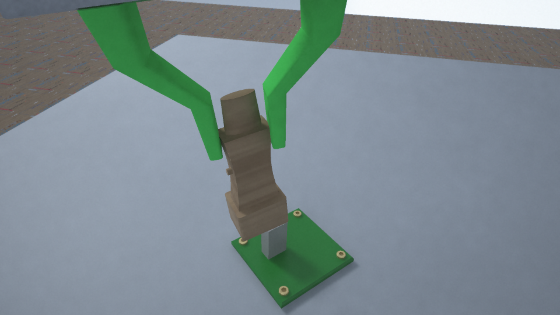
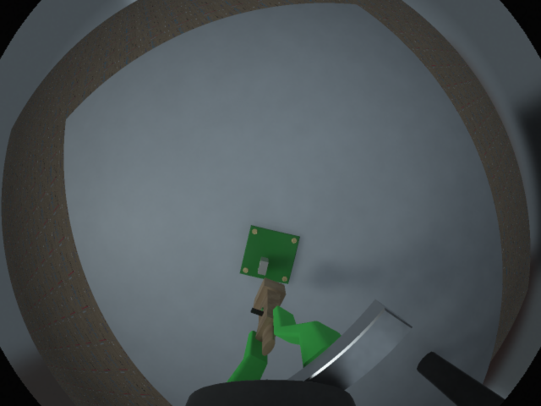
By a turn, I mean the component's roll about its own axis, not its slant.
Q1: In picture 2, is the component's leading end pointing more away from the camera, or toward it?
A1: Away
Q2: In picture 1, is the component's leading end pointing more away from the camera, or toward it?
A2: Away
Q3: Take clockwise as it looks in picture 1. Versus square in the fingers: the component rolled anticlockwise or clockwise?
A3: Anticlockwise
